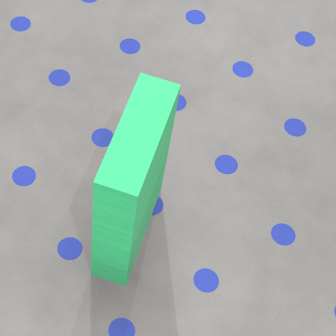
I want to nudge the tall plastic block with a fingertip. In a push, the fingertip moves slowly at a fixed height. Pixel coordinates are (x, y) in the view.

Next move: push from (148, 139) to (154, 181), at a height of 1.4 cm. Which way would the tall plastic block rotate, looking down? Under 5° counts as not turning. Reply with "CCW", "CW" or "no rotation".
CW
